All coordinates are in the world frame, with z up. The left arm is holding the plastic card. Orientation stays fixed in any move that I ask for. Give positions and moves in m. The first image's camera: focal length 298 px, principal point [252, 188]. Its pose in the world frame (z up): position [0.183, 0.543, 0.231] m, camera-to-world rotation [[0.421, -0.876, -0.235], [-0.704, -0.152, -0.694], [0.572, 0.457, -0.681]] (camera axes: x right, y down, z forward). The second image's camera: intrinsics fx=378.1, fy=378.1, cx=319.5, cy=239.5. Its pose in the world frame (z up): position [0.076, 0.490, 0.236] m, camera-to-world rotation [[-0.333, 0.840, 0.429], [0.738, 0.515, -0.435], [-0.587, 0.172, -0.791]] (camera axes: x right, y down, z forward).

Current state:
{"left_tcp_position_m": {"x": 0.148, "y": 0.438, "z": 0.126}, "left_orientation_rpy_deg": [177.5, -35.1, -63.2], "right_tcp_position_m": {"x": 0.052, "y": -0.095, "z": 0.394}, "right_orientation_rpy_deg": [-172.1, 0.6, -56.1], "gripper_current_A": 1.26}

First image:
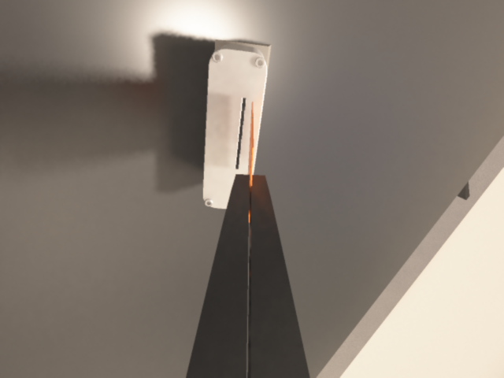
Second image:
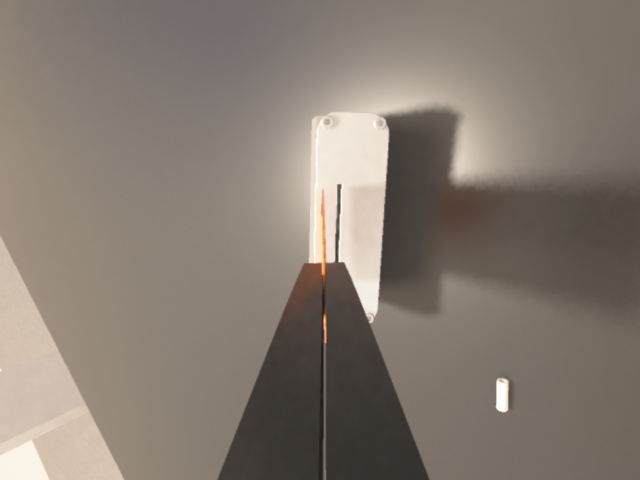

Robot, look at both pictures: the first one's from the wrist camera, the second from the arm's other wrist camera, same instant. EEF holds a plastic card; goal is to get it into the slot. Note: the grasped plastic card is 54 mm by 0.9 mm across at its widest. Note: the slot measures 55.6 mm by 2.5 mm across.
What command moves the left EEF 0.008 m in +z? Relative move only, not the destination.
{"x": 0.000, "y": 0.000, "z": 0.008}
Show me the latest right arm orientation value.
[-172.1, 0.6, -56.1]
